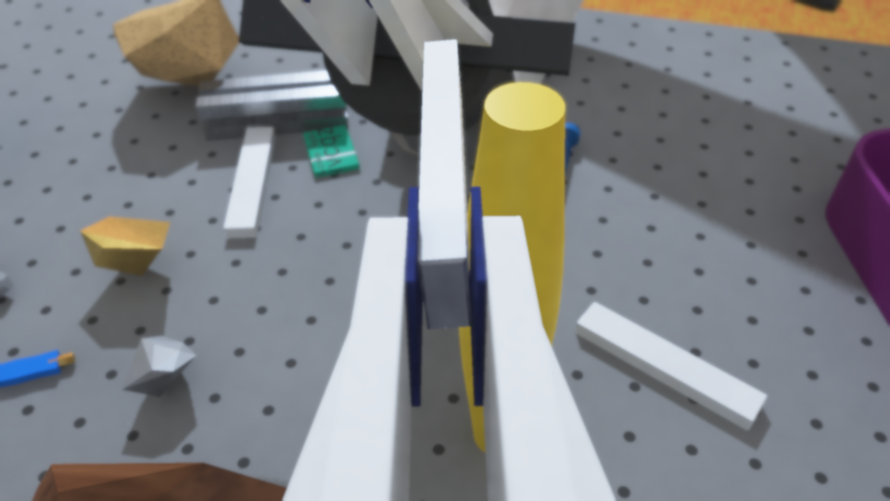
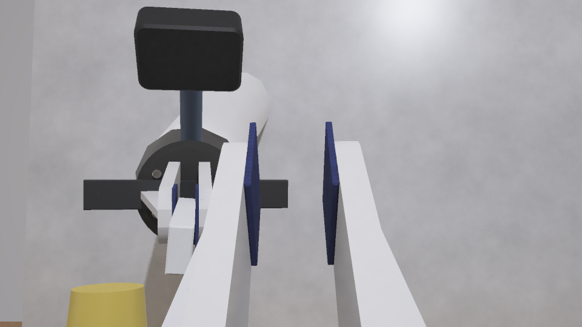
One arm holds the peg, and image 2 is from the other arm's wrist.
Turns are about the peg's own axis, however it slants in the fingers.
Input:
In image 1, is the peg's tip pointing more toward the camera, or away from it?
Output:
Away
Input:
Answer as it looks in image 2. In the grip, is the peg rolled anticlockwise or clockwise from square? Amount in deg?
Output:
Clockwise, 5 degrees
